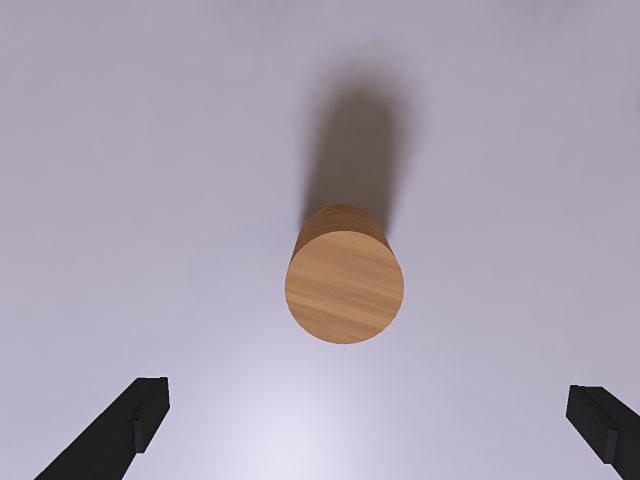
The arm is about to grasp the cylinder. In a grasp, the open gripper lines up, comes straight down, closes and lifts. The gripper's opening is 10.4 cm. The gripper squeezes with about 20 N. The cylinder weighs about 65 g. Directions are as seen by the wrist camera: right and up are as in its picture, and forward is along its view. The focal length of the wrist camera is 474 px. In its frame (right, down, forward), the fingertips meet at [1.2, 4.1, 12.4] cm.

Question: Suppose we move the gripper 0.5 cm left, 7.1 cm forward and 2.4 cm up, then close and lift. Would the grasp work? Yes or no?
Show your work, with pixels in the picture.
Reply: Open fingertips: [211, 278] and [464, 282]
Their height above the table: 5.3 cm
Way in: clear.
The fingers overlap it by 1.2 cm from their tips.
Width at the pads: 4.5 cm
Once gripped, the pads press on it head-on.
Weight: about 65 g
Center of mass: [342, 265], 0.0 cm horizontally from the middle of where it's gripped
The pads can hold that.
Answer: Yes

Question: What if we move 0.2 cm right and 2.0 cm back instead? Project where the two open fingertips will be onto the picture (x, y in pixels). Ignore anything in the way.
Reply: [148, 421] and [622, 431]

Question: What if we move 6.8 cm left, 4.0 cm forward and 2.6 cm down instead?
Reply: [11, 429] and [309, 435]
